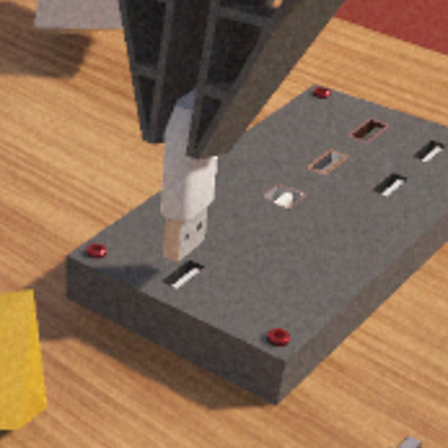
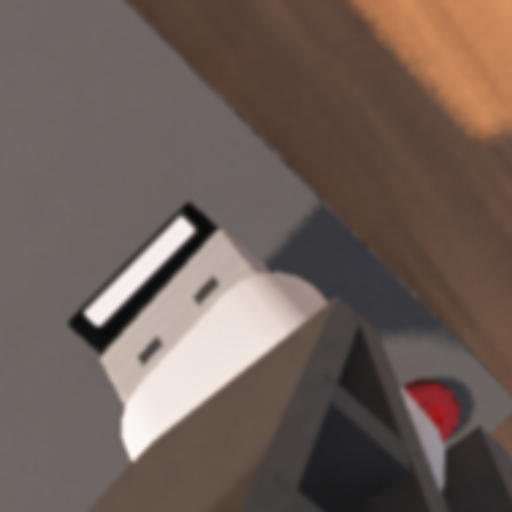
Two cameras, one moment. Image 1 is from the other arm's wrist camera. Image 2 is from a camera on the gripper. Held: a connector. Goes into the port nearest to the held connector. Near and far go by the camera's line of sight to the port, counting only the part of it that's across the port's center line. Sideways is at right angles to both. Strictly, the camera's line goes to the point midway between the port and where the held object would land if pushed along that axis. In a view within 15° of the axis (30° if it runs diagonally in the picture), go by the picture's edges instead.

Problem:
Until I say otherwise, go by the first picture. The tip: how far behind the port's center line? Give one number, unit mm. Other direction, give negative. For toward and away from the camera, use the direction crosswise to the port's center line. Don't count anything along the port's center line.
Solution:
-0.9

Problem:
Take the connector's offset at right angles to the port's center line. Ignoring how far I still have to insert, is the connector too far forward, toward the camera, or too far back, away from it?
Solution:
It's too far forward.

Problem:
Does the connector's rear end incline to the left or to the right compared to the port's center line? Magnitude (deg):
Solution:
1.8° left
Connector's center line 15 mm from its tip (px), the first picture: (187, 195)
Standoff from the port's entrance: 8.2 mm

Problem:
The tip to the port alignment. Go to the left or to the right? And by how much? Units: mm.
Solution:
0.5 mm right
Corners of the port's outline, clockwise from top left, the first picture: (160, 281), (189, 259), (205, 266), (176, 289)

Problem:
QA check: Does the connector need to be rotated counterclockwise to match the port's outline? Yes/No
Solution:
No

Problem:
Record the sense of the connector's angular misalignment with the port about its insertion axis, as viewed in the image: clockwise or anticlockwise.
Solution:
anticlockwise
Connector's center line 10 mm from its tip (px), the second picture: (218, 365)
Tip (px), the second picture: (182, 312)
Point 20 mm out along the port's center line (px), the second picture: (207, 388)
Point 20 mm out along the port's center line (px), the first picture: (191, 204)
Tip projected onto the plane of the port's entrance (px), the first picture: (180, 275)

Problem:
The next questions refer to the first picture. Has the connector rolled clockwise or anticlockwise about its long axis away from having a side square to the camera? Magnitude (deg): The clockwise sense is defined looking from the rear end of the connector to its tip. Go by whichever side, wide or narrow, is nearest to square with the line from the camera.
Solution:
31.0° clockwise
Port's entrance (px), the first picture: (183, 274)
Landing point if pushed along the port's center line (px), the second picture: (160, 273)
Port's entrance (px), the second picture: (150, 284)

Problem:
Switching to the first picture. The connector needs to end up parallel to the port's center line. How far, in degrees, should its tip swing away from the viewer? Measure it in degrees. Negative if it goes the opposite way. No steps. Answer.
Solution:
-0.7
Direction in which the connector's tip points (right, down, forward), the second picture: [-0.24, -0.43, 0.87]
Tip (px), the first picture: (183, 248)
